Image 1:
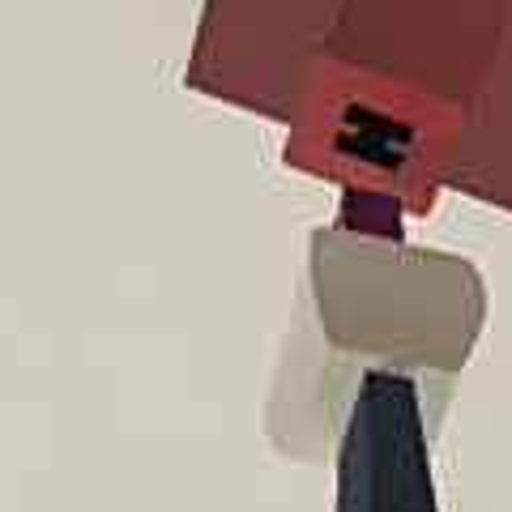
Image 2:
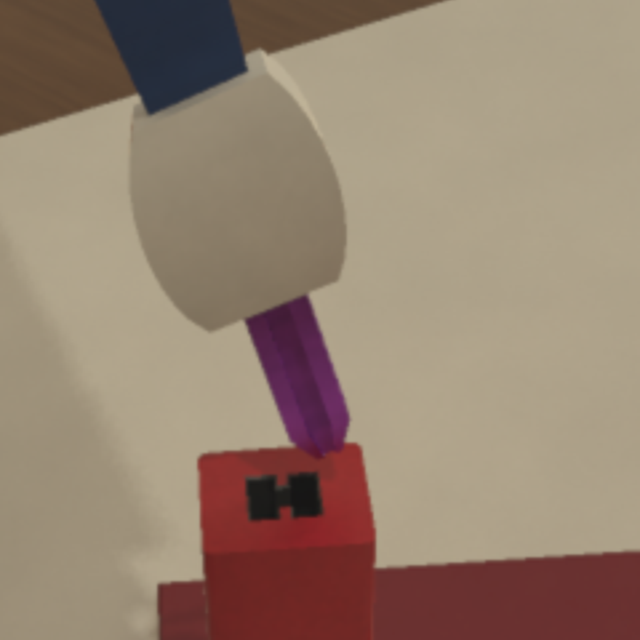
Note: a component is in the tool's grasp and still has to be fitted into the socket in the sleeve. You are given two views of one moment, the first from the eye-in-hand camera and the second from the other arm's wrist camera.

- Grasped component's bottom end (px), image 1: (363, 199)
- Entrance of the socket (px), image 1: (372, 138)
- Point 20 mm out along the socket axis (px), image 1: (298, 336)
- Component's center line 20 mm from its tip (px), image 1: (372, 358)
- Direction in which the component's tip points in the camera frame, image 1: [0.03, -0.47, 0.88]
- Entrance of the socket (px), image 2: (283, 496)
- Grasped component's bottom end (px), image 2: (328, 450)
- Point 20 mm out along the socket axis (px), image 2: (278, 237)
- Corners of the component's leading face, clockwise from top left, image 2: (315, 449), (339, 440), (342, 450), (317, 460)
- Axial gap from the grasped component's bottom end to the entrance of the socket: 3.0 mm
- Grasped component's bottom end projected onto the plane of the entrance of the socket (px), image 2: (328, 484)
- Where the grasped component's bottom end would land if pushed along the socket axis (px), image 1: (373, 172)

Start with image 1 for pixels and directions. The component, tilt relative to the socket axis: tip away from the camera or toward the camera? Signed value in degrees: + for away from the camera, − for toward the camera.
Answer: 18

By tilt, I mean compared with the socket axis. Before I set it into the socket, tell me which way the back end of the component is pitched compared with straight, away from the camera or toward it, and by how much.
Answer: Toward the camera by 18°

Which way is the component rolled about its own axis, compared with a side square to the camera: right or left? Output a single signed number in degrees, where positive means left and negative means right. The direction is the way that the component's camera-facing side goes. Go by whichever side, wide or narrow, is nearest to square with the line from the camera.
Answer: -17

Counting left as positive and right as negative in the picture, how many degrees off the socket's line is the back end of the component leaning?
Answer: -12°

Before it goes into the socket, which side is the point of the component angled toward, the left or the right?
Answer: It's angled toward the left.

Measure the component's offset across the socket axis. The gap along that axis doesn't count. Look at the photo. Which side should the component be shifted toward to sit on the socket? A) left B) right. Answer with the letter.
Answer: A

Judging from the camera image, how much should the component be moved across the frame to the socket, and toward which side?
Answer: 0.9 mm toward the left

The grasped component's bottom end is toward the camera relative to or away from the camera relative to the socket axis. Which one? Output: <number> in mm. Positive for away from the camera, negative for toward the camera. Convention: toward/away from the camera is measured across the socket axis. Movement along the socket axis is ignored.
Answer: 3.3

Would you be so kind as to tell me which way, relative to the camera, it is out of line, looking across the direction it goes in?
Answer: Away from the camera

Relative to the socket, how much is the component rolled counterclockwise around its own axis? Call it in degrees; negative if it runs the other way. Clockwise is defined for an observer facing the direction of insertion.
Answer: 3
